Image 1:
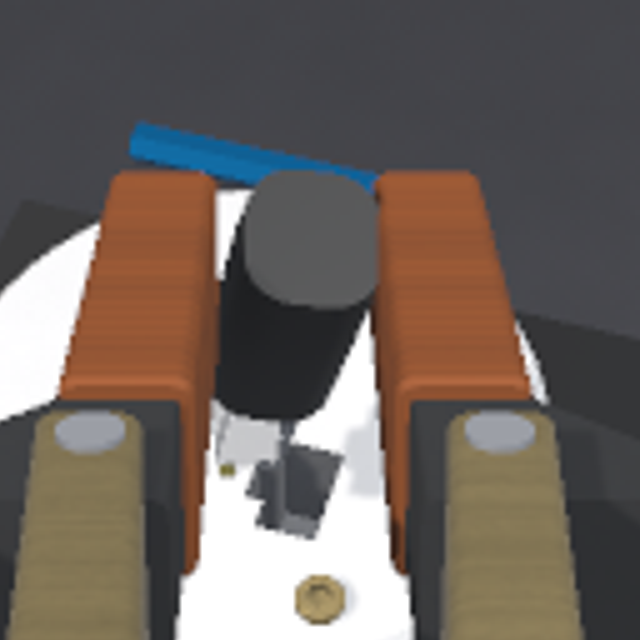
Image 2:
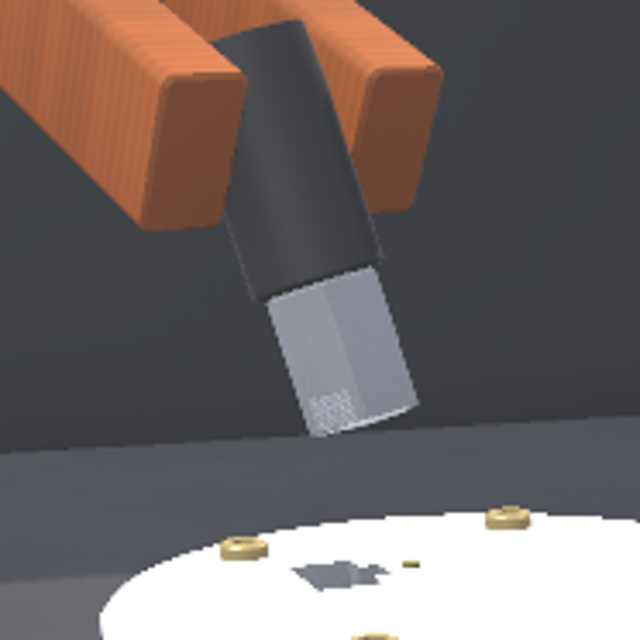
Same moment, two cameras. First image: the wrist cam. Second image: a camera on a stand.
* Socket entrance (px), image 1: x=299, y=489
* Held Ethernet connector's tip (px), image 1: x=247, y=416
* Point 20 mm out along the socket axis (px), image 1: x=300, y=380
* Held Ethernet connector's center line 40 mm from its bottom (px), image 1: x=313, y=239
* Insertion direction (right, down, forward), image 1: [0.00, 0.64, 0.76]
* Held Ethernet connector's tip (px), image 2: x=364, y=422
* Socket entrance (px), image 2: x=334, y=575
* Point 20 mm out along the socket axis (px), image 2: x=324, y=384
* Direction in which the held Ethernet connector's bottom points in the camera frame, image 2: [0.30, 0.94, 0.17]
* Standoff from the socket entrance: 15 mm
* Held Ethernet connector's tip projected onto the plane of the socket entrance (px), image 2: x=371, y=564
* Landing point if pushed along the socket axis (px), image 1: x=250, y=498
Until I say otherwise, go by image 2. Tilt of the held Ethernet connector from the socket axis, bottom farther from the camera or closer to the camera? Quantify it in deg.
Closer, 6°
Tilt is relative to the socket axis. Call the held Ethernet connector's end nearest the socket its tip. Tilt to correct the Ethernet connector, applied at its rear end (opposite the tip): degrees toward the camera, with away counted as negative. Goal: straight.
6°
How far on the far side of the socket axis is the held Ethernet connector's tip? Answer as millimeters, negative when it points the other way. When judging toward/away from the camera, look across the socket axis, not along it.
4
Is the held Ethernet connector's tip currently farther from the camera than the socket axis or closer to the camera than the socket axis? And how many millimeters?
Farther, 4 mm
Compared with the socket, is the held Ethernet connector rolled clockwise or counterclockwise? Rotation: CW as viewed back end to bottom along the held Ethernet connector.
Counterclockwise
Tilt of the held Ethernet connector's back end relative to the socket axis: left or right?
Left
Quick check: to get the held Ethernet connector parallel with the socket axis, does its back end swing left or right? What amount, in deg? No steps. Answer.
Right, 15°
